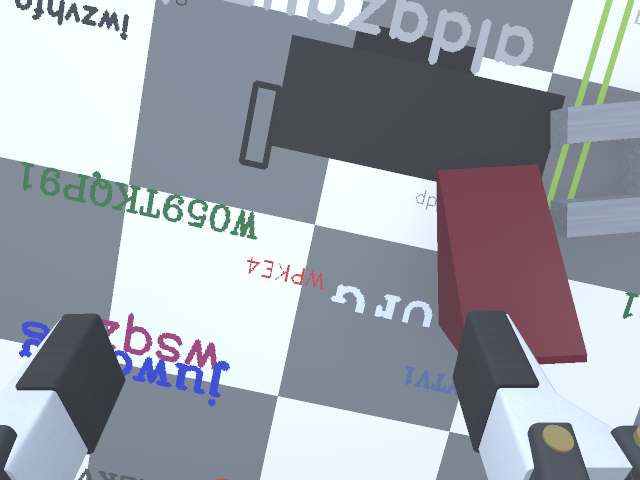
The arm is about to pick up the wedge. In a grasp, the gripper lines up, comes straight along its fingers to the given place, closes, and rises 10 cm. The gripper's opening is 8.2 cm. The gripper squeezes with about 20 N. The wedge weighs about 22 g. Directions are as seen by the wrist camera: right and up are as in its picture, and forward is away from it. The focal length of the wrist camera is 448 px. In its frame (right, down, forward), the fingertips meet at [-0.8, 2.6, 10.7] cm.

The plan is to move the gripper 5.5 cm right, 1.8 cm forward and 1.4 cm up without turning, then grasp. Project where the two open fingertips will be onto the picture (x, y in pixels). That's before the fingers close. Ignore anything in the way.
[341, 283] and [637, 280]

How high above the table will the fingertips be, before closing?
1.5 cm

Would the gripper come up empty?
No.
